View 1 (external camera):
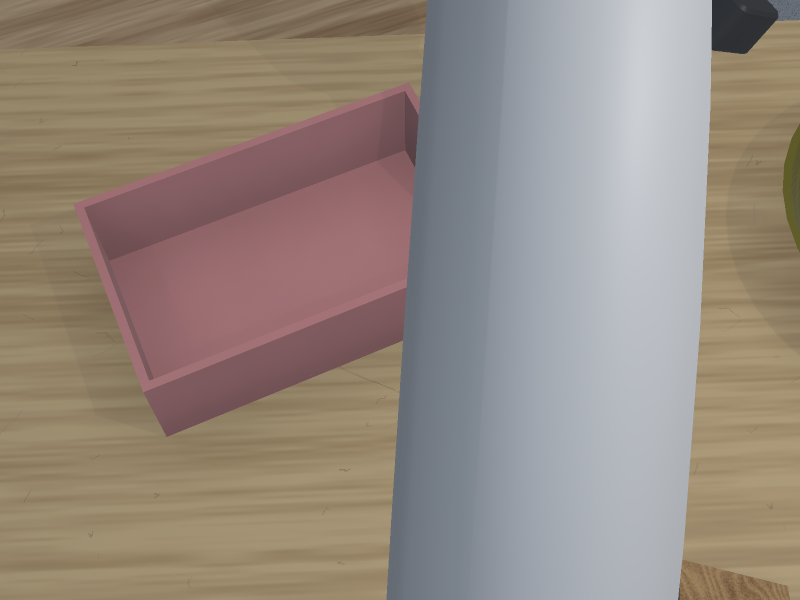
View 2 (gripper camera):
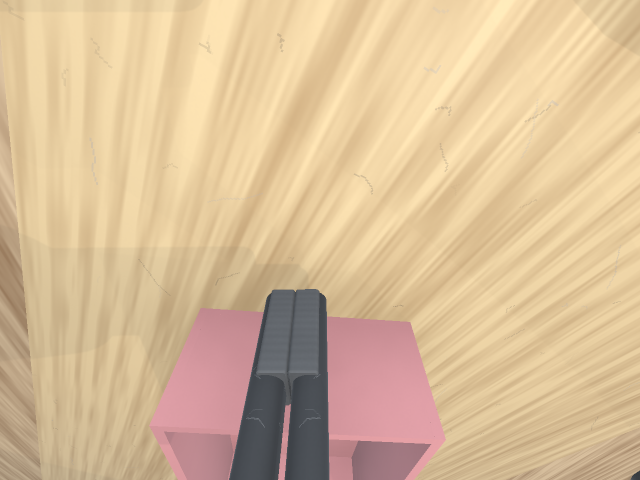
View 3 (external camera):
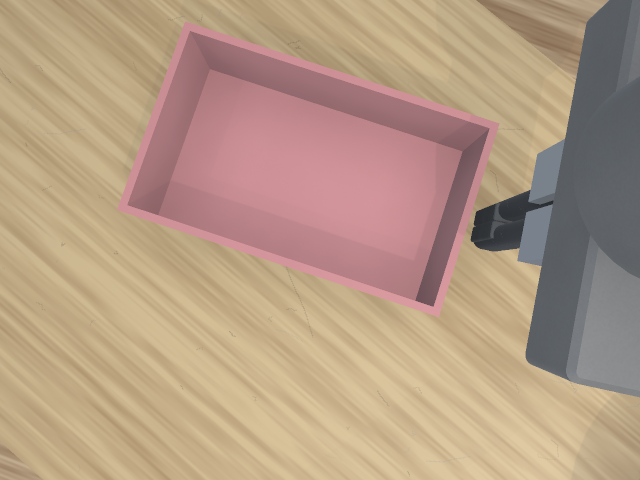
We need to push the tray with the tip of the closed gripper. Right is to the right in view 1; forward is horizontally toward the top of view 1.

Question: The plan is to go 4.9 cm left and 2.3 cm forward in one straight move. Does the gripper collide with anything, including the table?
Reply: Yes
